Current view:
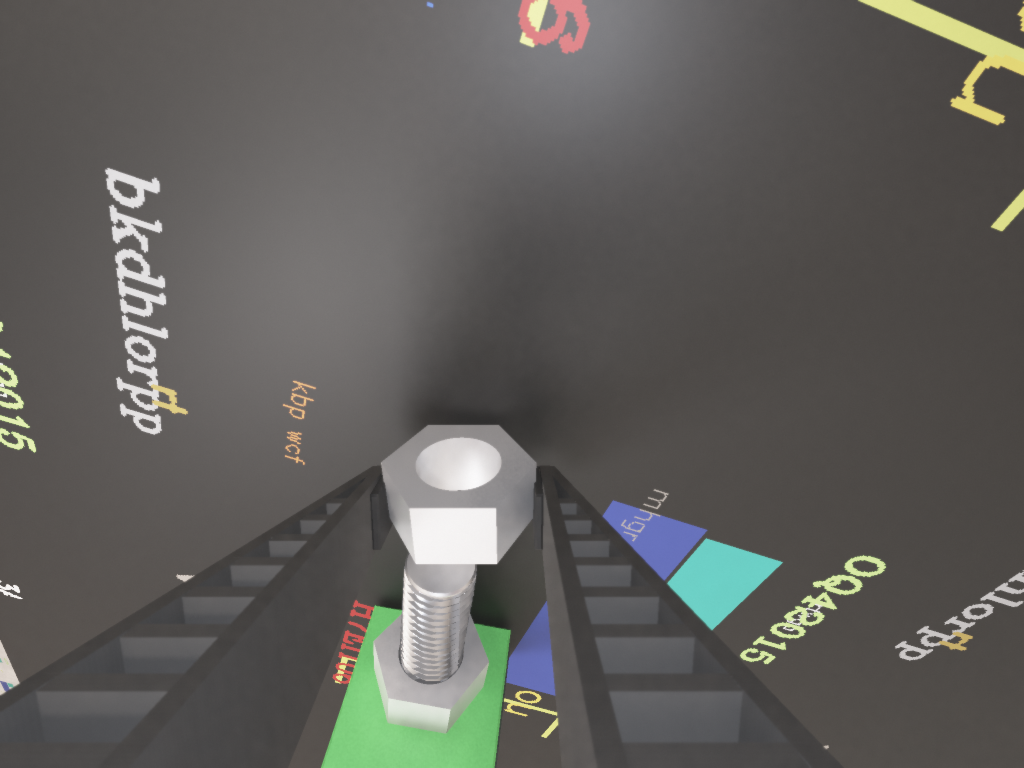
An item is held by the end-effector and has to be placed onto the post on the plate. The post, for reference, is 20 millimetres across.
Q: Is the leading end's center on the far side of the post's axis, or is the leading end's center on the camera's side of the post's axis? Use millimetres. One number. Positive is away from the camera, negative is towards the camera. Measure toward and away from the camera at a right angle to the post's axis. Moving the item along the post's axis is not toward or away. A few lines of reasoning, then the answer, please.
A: Leading end at (461, 516), post at (441, 563)
Gap along the axis ≈ 17.1 mm
Pushed straight on, it lands at (456, 557)
Its miss has a component of 7.2 px away from the camera
Scale that way ≈ 3.18 px/mm
Offset = 7.2 / 3.18 = 2.3 mm
Answer: 2.3
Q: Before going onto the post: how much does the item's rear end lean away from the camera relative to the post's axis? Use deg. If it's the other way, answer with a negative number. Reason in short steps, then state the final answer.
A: Leading end at (461, 516)
10 mm back along its center line: (459, 485)
If it were straight, that would be at (465, 489)
The difference has a component of 4.0 px away from the camera
At about 3.09 px/mm, that's 4.0 / 3.09 = 1.3 mm
Its rear end leans asin(1.3 / 10) = 7° that way, so its leading end points towards the camera
Answer: 7
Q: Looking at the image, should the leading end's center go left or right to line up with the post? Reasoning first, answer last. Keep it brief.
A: Leading end at (461, 516), post at (441, 563)
Gap along the axis ≈ 17.1 mm
Pushed straight on, it lands at (456, 557)
Its miss has a component of 14.0 px right
Scale that way ≈ 3.73 px/mm
Offset = 14.0 / 3.73 = 3.8 mm
Answer: left
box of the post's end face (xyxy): [407, 535, 475, 593]
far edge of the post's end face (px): (445, 535)
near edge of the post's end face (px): (437, 593)
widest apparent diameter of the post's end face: 68 px
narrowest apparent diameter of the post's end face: 58 px
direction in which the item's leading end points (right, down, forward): [0.00, 0.87, 0.50]
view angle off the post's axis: 35 degrees
